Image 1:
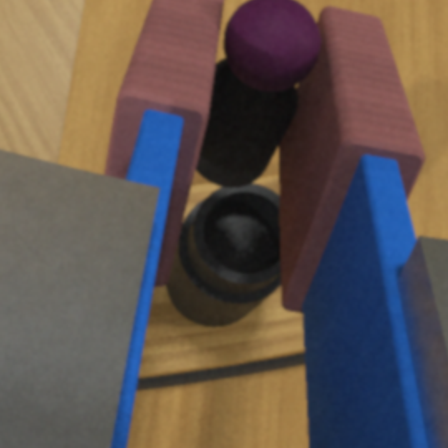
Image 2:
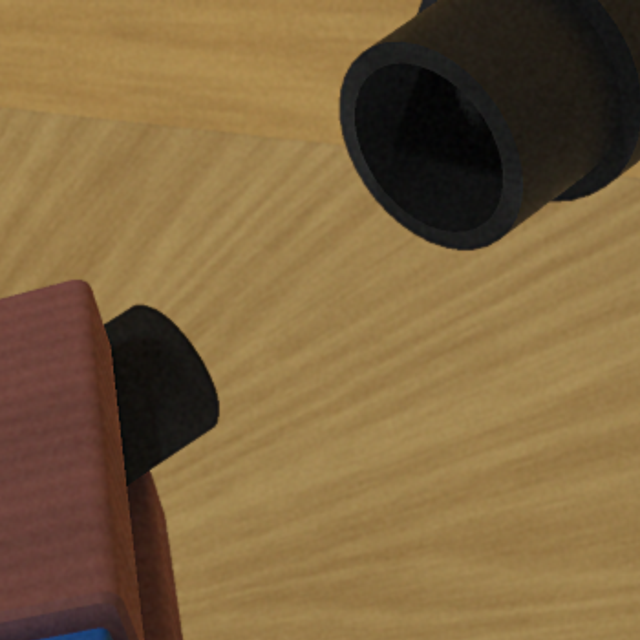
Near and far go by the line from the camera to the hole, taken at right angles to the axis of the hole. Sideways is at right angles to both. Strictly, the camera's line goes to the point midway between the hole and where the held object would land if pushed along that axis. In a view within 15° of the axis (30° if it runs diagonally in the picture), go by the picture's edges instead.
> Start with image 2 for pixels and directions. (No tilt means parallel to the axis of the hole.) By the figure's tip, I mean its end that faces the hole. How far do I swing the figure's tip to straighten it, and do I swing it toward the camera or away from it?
2°, away from the camera
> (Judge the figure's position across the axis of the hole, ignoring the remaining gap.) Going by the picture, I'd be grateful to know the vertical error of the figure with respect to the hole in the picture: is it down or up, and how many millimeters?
Down, 2.6 mm
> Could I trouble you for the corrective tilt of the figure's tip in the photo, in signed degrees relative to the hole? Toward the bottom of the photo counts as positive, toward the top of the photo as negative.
-3°
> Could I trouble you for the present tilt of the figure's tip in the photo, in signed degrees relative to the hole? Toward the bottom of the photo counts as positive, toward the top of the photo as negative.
+3°
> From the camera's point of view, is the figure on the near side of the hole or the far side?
The far side.
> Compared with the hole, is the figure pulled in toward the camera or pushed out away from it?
Pushed out
